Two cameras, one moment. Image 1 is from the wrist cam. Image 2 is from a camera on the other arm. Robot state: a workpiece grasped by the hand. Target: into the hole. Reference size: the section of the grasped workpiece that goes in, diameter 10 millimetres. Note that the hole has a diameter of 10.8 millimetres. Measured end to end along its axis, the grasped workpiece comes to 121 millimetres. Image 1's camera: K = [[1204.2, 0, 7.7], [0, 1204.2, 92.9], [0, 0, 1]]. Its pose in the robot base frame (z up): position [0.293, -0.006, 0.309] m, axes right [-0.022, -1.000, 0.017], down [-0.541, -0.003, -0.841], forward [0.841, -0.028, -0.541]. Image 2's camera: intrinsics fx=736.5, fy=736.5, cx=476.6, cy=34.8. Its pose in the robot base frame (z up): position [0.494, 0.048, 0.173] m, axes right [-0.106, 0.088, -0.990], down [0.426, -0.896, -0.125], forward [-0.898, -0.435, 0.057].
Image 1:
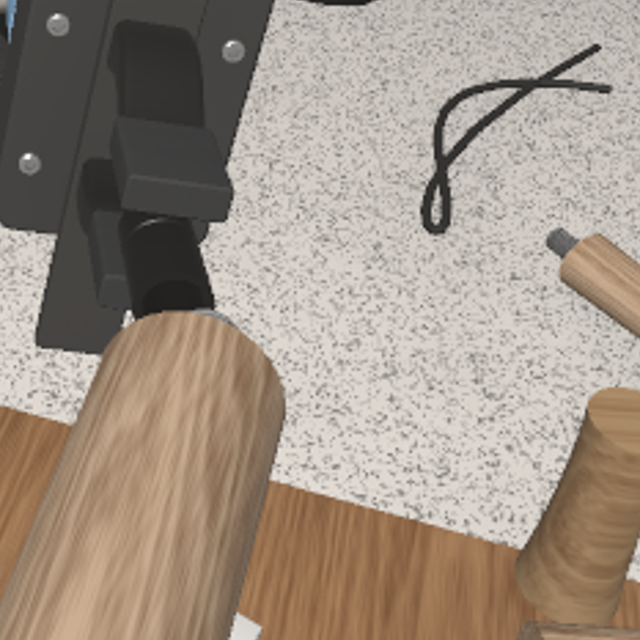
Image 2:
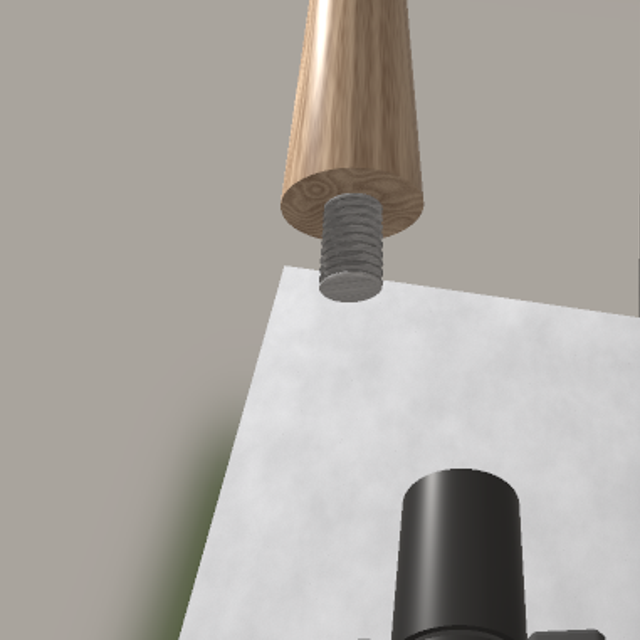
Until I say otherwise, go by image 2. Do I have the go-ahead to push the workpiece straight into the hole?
Not yet. Swing the workpiece's back end 7.2° right and 19.6° away from the camera, pivoting on its tip. Shift the workpiece 17.5 mm right and 0.7 mm away from the camera. Then slide it straight in.
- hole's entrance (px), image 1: (173, 306)
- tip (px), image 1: (208, 339)
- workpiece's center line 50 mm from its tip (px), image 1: (124, 592)
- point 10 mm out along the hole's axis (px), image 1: (182, 344)
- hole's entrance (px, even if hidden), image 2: (461, 505)
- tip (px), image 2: (350, 289)
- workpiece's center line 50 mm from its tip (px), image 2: (357, 51)
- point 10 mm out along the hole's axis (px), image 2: (462, 427)
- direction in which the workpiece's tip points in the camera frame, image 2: [0.09, 0.72, -0.69]
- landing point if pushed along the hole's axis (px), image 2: (311, 491)
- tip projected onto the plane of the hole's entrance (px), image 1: (173, 216)
